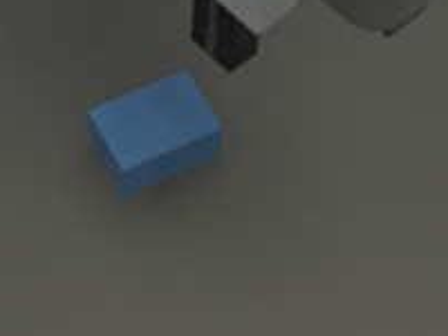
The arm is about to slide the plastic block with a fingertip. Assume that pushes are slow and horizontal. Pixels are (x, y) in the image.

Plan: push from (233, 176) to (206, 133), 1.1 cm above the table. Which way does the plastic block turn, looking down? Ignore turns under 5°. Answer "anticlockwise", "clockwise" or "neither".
anticlockwise

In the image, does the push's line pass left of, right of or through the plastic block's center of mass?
Right of it
